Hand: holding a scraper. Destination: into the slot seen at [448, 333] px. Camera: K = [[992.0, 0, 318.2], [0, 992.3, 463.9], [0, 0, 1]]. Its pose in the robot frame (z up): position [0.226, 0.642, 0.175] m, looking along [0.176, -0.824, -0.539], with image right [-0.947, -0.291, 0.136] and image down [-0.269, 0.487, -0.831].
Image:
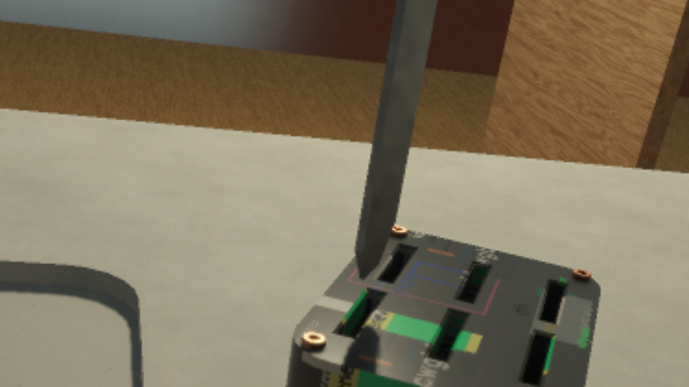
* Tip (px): [369, 271]
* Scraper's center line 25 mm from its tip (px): [390, 152]
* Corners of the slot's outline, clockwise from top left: [450, 309], [467, 313], [445, 361], [427, 356]
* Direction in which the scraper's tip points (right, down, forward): [-0.14, 0.84, 0.52]
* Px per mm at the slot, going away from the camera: 1.9
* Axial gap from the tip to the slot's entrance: 0.9 cm
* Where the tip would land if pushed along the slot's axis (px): [362, 310]
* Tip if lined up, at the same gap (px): [457, 294]

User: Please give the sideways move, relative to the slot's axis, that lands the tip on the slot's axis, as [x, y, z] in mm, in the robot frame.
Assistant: [-19.2, 0.9, 0.0]

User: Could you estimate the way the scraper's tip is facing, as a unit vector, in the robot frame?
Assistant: [0.00, 0.02, -1.00]

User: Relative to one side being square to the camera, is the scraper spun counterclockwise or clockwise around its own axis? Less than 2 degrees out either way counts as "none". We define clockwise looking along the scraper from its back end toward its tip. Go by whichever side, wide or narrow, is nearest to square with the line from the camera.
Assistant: Clockwise

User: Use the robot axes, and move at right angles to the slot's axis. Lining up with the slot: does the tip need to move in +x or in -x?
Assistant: -x

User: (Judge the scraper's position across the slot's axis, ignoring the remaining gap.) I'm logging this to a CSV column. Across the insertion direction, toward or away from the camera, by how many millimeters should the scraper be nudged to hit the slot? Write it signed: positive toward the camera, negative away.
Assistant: 4

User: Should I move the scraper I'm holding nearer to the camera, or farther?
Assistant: I should move it nearer.

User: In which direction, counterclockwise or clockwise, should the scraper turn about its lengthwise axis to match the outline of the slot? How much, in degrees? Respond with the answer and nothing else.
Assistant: 3 degrees counterclockwise
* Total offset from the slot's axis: 1.9 cm
